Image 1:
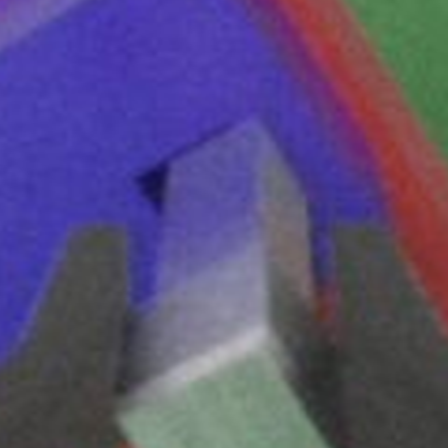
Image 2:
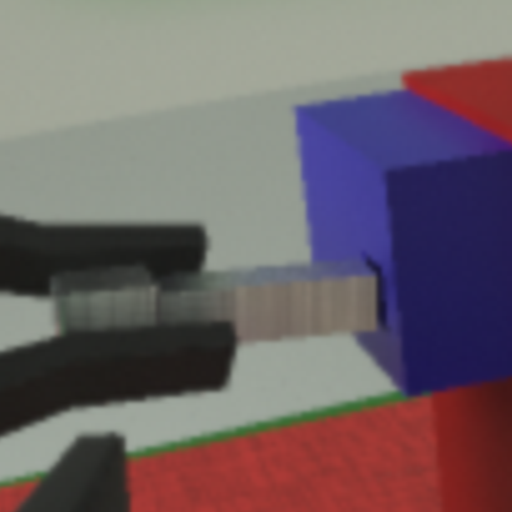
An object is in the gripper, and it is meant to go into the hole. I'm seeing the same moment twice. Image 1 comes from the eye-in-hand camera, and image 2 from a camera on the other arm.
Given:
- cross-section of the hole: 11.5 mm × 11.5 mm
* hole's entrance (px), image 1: (210, 196)
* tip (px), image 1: (238, 178)
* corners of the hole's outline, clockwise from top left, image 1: (134, 180), (229, 127), (285, 211), (192, 262)
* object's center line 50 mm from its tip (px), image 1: (231, 418)
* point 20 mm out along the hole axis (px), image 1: (215, 293)
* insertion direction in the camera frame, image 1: [-0.01, -0.44, 0.90]
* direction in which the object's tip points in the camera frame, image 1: [0.04, -0.36, 0.93]
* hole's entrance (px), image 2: (375, 292)
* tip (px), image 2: (368, 294)
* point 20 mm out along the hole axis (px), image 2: (265, 313)
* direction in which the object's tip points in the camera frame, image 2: [0.95, -0.10, 0.28]
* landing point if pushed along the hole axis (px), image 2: (381, 291)
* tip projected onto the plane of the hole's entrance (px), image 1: (237, 168)
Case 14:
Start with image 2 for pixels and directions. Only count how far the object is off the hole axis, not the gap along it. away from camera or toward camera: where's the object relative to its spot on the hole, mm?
toward camera, 4.3 mm
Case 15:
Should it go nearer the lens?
No
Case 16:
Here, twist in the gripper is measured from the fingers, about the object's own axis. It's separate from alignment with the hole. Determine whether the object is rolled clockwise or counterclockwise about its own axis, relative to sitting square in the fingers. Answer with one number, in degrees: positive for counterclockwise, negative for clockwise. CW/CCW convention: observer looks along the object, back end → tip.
30
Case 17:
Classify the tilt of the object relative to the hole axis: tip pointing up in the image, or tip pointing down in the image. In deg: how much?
down, 5°
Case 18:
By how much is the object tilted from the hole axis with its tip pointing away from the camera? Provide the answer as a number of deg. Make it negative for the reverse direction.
2
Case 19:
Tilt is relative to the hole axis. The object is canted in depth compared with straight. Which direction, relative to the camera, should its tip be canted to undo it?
Toward the camera
